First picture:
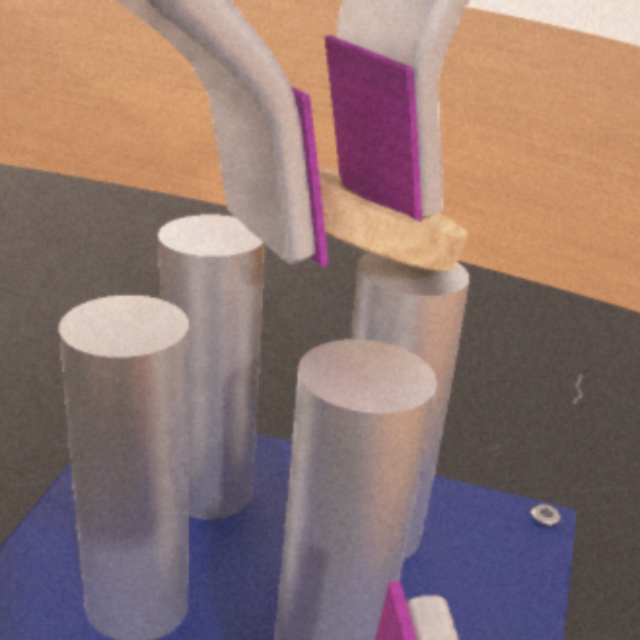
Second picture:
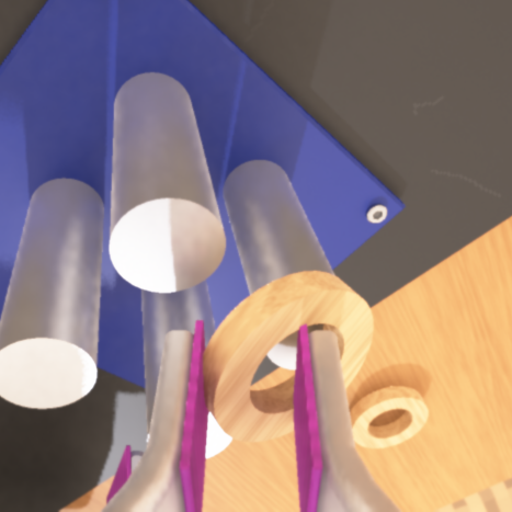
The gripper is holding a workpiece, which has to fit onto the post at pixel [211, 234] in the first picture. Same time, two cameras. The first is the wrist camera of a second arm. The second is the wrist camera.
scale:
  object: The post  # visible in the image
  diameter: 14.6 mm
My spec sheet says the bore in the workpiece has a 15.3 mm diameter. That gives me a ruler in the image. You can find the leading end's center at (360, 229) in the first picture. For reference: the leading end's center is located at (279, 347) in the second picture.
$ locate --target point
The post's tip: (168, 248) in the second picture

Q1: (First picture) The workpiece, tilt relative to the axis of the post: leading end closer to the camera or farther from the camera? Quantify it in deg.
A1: Closer, 11 deg
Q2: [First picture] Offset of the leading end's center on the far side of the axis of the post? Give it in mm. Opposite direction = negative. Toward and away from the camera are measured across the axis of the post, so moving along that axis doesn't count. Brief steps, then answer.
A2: The first picture: leading end at (360, 229), post at (211, 234)
The second picture: leading end at (279, 347), post at (168, 248)
Let g be the gap along the axis, d the offset away from the first picture's camera, and s the offset to the right in the first picture
s ≈ 19.6 mm
In the first picture it looks 1.2 mm out along the axis: 0.92 g + 0.39 d - 0.03 s = 1.2
In the second picture it looks 15.6 mm out along the axis: 0.59 g - 0.71 d + 0.39 s = 15.6
Solving: g = 4.9 mm, d = -7.1 mm
So: -7.1
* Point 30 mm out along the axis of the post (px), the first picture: (212, 18)
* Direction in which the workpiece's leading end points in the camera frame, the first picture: [-0.29, 0.84, 0.46]
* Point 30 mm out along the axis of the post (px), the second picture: (192, 454)
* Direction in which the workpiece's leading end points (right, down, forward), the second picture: [-0.51, -0.50, 0.70]
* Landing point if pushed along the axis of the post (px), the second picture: (272, 323)
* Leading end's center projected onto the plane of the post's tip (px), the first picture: (357, 264)
